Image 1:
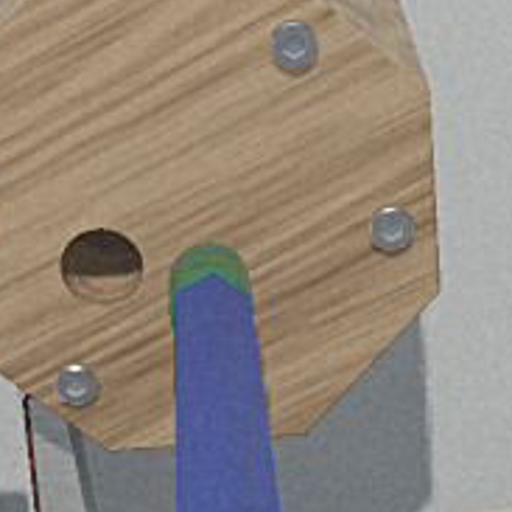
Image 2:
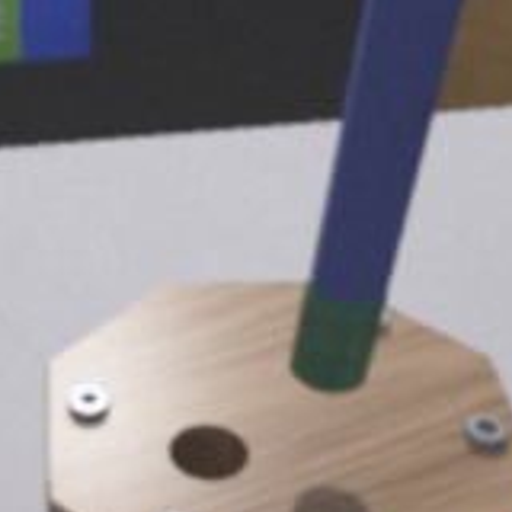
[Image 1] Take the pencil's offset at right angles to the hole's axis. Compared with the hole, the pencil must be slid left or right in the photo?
Left
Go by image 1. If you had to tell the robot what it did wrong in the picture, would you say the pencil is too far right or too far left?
I'd say it's too far right.
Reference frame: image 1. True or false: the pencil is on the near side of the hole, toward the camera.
True
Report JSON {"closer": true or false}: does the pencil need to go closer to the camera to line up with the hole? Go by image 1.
{"closer": false}
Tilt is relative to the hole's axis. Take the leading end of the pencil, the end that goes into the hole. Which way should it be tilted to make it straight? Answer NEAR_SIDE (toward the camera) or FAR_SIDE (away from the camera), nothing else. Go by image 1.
NEAR_SIDE
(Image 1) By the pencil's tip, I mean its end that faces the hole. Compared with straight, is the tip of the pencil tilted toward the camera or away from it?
The tip is tilted 6° away from the camera.
